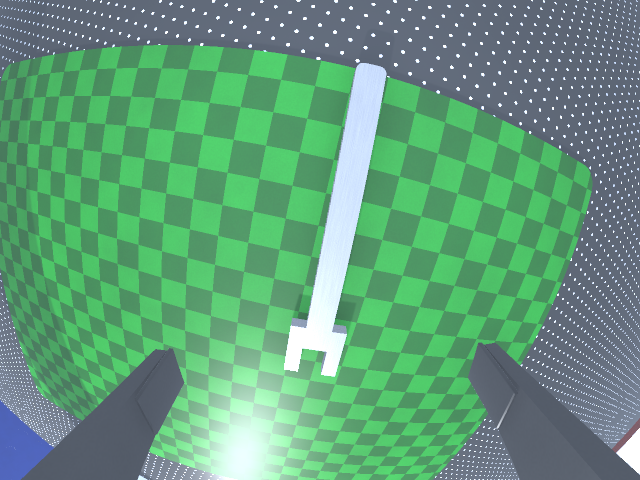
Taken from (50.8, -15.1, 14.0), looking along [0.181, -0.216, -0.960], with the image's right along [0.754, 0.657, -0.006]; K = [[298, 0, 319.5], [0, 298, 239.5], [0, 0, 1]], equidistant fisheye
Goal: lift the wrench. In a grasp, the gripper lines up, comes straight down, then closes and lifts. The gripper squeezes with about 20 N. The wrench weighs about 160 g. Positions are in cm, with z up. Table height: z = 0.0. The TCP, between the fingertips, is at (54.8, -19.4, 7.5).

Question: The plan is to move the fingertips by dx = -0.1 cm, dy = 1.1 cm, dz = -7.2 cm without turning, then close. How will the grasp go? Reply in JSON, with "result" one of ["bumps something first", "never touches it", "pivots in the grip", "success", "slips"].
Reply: {"result": "success"}

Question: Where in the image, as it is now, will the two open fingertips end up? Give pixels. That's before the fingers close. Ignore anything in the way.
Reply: (246, 260) and (425, 256)

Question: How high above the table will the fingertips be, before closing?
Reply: 0.4 cm

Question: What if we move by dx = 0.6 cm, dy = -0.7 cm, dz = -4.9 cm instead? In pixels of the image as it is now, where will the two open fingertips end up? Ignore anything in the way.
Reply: (225, 312) and (423, 308)

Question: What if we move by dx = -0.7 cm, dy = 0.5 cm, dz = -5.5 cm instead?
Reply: (221, 274) and (420, 270)

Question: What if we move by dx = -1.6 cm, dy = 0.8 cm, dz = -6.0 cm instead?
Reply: (213, 252) and (409, 248)

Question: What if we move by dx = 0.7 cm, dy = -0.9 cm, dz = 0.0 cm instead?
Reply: (186, 390) and (462, 386)
